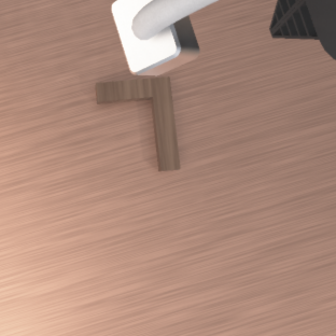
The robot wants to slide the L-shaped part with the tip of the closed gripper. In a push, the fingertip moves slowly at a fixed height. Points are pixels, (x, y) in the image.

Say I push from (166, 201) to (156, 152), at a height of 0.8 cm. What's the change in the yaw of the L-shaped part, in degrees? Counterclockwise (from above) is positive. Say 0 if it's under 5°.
0
